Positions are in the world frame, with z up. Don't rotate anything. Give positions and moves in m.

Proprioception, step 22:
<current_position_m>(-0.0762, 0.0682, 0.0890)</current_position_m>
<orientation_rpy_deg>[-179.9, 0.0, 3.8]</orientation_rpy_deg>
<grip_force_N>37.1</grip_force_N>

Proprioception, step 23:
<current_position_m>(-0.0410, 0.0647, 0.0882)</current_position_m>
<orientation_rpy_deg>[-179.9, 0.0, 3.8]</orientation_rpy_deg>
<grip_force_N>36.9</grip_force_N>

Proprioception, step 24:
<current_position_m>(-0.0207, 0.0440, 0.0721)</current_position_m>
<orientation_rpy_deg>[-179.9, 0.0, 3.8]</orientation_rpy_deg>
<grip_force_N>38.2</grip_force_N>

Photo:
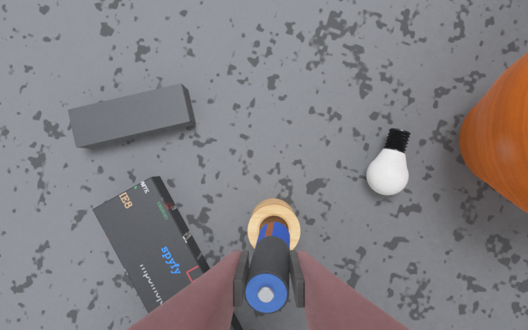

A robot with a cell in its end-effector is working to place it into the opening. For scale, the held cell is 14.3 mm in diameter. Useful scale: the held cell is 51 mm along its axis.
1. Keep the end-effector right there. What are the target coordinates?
(-0.0207, 0.0440, 0.0721)
